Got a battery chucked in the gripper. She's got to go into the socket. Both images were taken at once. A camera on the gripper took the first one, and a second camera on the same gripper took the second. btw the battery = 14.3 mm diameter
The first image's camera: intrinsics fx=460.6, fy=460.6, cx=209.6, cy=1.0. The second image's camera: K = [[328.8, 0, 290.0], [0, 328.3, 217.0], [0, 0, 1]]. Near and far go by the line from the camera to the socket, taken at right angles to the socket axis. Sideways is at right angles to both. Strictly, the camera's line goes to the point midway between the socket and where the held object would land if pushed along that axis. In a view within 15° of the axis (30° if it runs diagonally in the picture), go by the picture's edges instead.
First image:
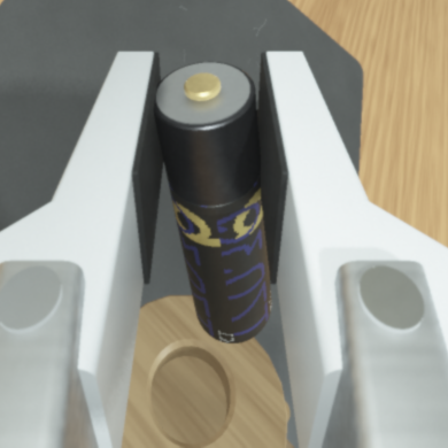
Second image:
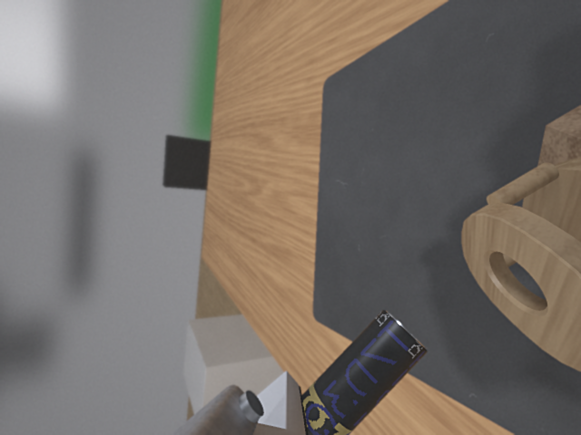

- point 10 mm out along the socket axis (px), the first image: (199, 364)
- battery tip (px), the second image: (405, 329)
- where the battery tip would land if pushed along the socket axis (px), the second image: (502, 270)
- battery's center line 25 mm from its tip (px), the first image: (220, 212)
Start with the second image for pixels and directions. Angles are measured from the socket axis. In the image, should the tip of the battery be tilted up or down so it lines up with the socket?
down
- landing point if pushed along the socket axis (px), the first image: (206, 381)
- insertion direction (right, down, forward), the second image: [0.86, -0.50, 0.02]
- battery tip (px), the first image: (233, 301)
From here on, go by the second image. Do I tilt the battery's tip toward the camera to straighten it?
No.
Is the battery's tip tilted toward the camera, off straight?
Yes.
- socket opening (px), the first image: (191, 388)
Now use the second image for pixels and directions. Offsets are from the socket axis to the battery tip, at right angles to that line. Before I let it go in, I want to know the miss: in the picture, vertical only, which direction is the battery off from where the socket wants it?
Up
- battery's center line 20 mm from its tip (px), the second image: (352, 385)
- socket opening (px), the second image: (512, 282)
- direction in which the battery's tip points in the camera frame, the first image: [0.11, 0.88, 0.46]
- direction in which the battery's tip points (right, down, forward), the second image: [0.69, -0.72, 0.01]
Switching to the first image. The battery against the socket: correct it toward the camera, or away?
toward the camera
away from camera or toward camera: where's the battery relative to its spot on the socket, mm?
away from camera, 2.5 mm
